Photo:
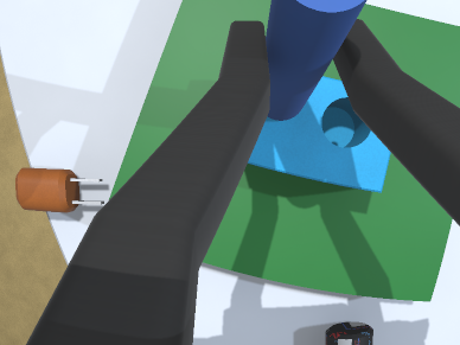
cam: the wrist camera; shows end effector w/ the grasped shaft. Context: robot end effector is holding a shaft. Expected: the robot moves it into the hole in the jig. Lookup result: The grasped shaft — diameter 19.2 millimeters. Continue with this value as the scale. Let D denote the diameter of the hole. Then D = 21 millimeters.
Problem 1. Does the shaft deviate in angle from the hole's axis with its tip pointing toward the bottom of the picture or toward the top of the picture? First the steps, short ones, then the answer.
Tip at (280, 97)
50 mm back along its center line: (295, 57)
If it were straight, that would be at (295, 71)
The difference has a component of 14.5 px toward the top of the picture
At about 3.31 px/mm, that's 14.5 / 3.31 = 4.4 mm
Its tail end leans asin(4.4 / 50) = 5° that way, so its tip points toward the bottom of the picture
So: Down

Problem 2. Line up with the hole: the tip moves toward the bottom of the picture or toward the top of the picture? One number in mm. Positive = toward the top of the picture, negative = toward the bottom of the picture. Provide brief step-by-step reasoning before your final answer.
Tip at (280, 97), hole at (347, 122)
Gap along the axis ≈ 1.9 mm
Pushed straight in, it lands at (280, 98)
Its miss has a component of 27.1 px toward the top of the picture
Scale that way ≈ 2.42 px/mm
Offset = 27.1 / 2.42 = 11.2 mm
So: -11.2

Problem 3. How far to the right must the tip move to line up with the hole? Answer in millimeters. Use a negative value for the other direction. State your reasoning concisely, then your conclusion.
Tip at (280, 97), hole at (347, 122)
Gap along the axis ≈ 1.9 mm
Pushed straight in, it lands at (280, 98)
Its miss has a component of 65.9 px to the left
Scale that way ≈ 2.47 px/mm
Offset = 65.9 / 2.47 = 26.7 mm
So: +26.7
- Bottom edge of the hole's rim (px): (348, 147)
